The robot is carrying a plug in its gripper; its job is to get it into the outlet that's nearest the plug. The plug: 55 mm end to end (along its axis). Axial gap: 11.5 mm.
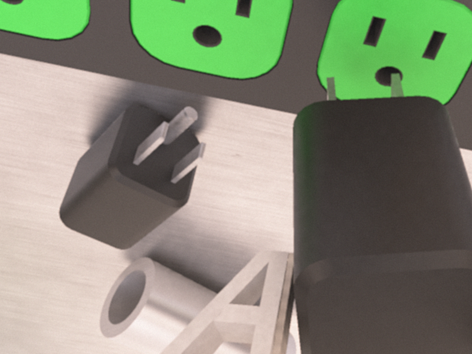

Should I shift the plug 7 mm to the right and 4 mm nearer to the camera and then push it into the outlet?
No. Tilt the plug's tail end 7° to the left and 11° further from the camera, pivoting on its tip. Twist it 15° clockwise, as seen from its tail end. Then make that move, and push it straight in.
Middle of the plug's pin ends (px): (362, 108)
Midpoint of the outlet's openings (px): (396, 56)
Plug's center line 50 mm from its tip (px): (391, 307)
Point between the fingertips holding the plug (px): (390, 269)
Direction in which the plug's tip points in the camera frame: [-0.07, -0.64, 0.76]
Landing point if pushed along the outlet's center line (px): (364, 69)
